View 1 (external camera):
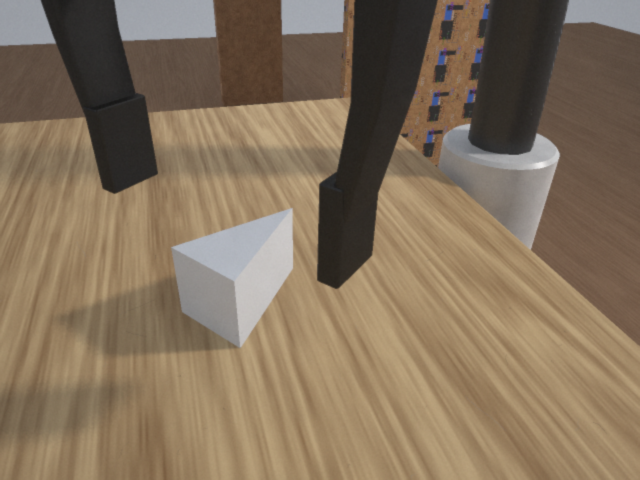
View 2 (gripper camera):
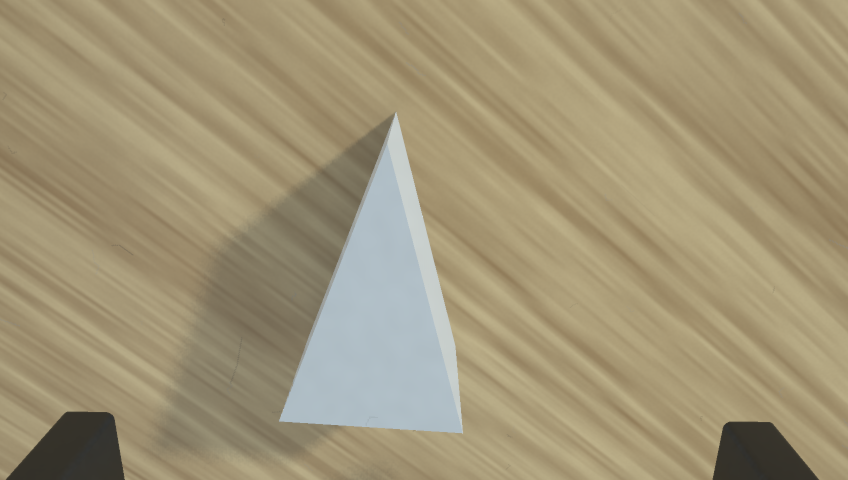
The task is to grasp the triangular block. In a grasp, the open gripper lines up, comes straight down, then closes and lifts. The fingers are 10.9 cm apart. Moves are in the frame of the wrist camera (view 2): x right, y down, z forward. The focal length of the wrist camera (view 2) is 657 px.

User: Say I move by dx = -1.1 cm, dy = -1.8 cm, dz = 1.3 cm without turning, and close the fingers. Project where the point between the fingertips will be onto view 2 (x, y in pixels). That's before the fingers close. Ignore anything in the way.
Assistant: (366, 367)

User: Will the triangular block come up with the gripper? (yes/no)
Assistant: no
